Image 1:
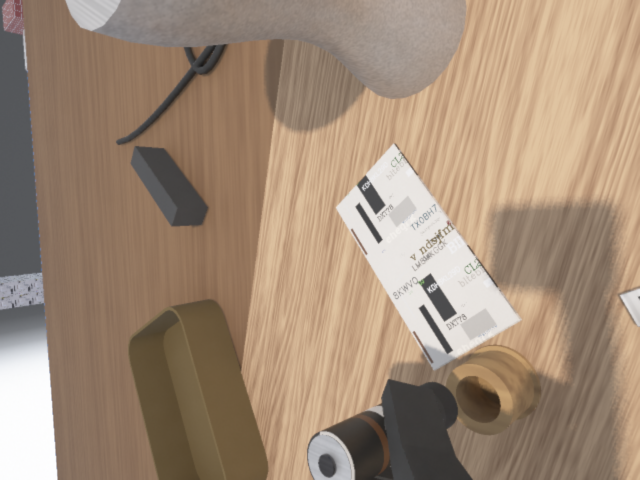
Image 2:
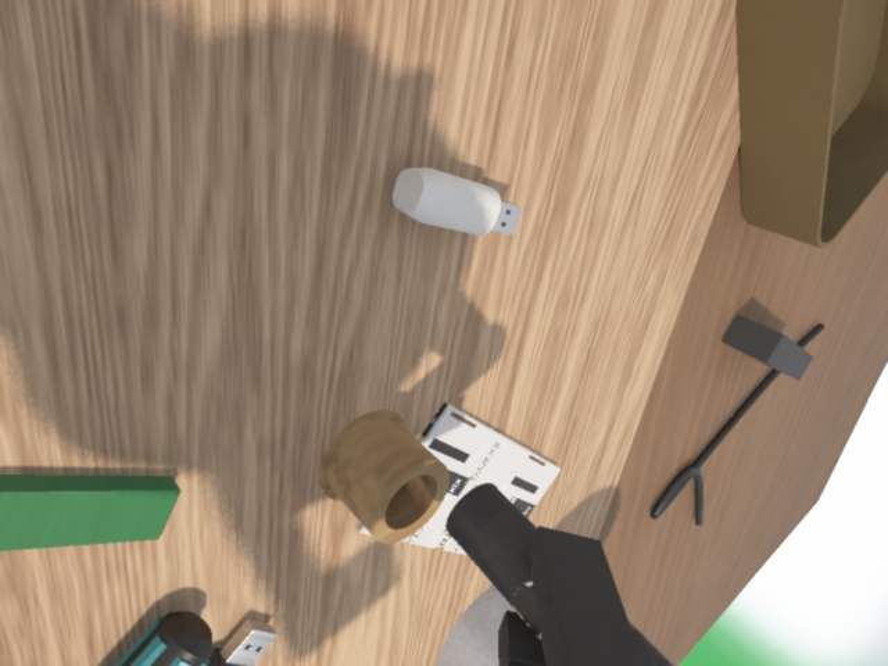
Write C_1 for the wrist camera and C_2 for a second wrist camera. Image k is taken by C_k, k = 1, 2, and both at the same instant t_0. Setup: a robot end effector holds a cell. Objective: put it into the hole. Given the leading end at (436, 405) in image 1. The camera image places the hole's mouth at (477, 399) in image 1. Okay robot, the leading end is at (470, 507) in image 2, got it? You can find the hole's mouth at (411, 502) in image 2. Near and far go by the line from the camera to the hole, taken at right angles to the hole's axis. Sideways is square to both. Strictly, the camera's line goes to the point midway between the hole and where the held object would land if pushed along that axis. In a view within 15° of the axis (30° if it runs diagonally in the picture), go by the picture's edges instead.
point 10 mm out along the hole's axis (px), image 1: (465, 407)
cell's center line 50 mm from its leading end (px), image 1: (360, 447)
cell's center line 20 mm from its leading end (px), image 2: (519, 560)
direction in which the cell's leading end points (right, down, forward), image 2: [-0.61, -0.52, 0.60]
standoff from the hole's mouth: 13.2 mm
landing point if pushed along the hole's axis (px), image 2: (440, 479)
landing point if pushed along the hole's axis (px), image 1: (452, 394)
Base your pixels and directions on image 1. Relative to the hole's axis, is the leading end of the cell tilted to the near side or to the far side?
far side
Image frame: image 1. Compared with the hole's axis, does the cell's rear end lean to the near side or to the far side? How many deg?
near side, 5 degrees
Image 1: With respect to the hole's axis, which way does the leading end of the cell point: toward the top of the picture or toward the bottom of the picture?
down
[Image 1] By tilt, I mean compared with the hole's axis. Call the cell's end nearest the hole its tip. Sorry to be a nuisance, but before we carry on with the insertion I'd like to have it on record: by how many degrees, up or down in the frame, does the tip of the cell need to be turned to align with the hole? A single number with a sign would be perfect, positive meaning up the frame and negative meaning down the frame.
+2°
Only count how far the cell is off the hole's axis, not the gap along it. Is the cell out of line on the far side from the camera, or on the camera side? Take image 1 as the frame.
On the far side from the camera, 8.5 mm.
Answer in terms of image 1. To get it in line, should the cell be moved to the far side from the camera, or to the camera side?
To the camera side, 8.5 mm.
